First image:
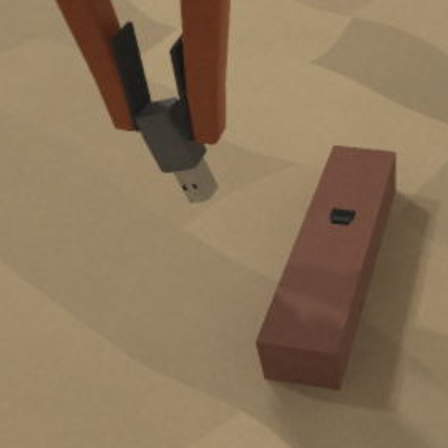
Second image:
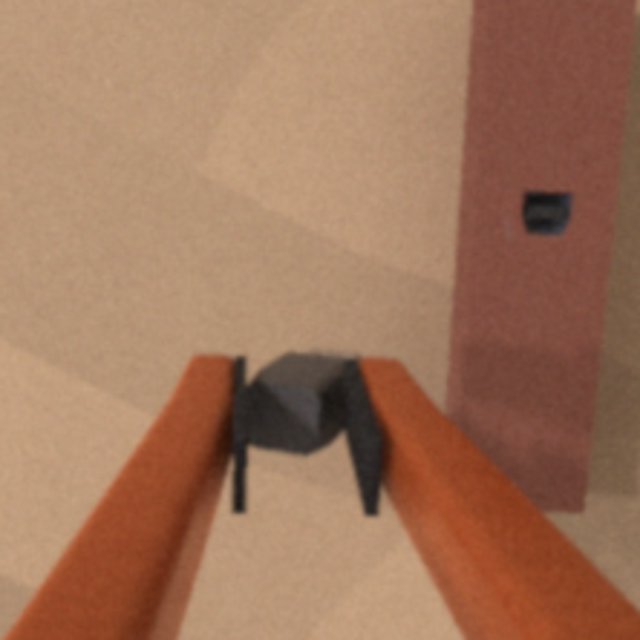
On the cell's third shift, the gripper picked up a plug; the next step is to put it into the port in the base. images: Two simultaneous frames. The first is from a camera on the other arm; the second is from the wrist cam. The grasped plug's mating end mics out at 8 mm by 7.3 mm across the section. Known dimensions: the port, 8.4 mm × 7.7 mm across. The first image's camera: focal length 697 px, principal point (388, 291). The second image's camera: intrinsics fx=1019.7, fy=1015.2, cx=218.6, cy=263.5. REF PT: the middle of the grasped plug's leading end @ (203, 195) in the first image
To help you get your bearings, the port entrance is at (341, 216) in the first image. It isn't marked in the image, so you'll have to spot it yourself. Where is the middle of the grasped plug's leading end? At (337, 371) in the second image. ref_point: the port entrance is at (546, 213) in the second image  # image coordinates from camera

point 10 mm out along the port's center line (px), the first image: (340, 194)
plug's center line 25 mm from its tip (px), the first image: (164, 122)
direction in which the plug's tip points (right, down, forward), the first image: [0.27, 0.74, 0.62]
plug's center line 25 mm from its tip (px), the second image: (290, 410)
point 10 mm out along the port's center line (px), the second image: (559, 223)
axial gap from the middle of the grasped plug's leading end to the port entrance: 23 mm
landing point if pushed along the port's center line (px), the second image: (334, 330)
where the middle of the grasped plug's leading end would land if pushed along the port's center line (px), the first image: (217, 250)

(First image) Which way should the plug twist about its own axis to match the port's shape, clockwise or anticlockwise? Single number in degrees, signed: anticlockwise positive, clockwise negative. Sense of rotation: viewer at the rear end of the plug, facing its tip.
0

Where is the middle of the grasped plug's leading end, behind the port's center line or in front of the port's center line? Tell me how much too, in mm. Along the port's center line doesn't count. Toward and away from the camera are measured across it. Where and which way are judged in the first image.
in front, 7 mm

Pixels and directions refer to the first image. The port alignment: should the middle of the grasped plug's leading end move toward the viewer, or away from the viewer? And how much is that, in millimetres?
away, 7 mm

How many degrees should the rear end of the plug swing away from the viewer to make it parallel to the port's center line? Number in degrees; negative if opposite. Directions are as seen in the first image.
-11

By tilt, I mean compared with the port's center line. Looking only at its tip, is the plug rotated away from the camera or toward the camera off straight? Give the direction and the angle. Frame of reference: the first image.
Toward the camera, 11°

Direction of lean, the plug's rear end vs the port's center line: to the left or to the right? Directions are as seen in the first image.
left

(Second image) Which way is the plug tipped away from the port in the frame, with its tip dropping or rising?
dropping

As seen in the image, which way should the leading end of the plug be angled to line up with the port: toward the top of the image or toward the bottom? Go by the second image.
top

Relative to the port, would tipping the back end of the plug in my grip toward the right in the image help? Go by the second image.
Yes

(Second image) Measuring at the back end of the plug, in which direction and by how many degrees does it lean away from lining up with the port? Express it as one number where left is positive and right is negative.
+16°
